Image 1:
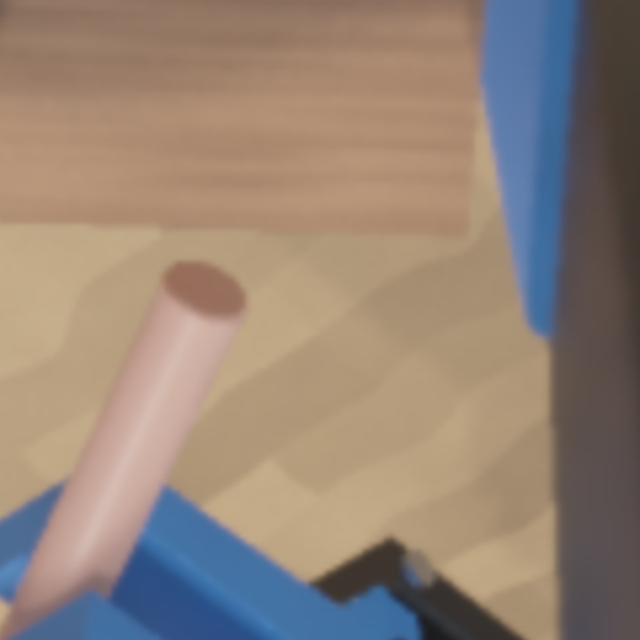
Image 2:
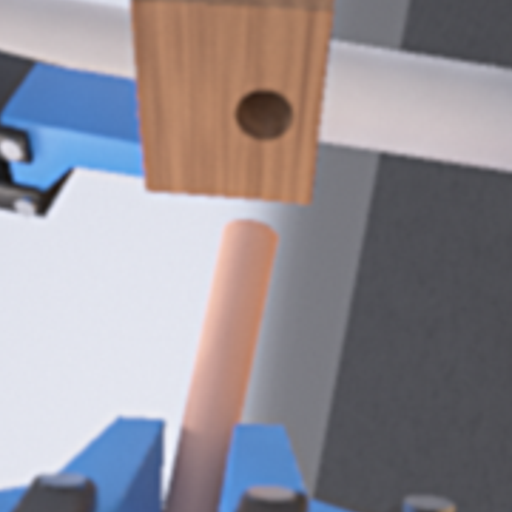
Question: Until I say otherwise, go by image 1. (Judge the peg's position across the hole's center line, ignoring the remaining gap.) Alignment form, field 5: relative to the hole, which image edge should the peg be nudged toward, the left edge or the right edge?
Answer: Right edge
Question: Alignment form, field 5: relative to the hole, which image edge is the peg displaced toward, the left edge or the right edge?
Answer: Left edge
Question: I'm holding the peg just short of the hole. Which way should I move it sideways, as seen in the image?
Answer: Right.
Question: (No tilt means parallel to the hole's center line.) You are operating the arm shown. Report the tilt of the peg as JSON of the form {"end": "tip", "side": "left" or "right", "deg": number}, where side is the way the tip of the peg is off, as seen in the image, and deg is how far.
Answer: {"end": "tip", "side": "right", "deg": 22}
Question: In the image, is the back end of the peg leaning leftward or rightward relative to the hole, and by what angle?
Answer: Leftward, 22°
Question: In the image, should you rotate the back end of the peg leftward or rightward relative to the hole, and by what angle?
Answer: Rightward, 22°
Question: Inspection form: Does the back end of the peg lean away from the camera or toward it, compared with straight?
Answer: The back end leans 4° toward the camera.
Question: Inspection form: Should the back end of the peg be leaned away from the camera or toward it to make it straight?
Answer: The back end should be leaned 4° away from the camera.
